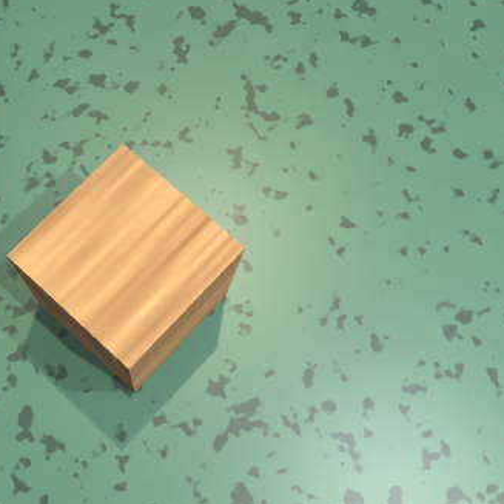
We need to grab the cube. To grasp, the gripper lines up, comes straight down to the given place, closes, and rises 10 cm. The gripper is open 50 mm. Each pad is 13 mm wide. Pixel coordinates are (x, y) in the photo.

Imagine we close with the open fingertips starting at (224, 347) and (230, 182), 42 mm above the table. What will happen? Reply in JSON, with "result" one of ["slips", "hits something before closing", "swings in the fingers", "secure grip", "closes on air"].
{"result": "slips"}
